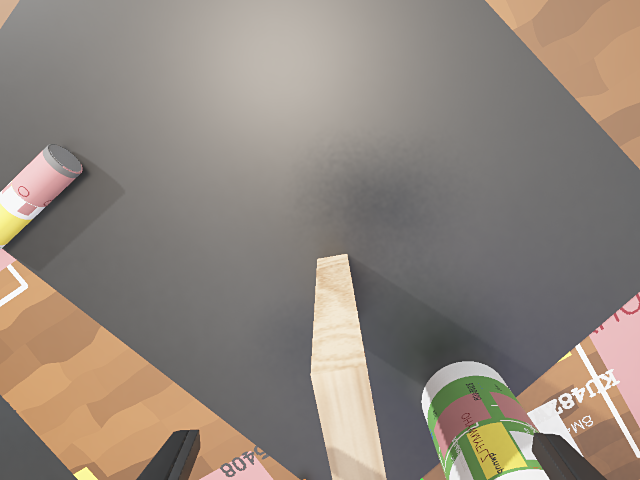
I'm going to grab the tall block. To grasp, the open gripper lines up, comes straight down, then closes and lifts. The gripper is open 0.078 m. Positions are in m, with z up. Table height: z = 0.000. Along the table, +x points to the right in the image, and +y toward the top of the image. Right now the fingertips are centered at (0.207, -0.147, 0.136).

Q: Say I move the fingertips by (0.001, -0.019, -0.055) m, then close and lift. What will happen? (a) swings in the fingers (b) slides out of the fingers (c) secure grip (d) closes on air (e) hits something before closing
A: c
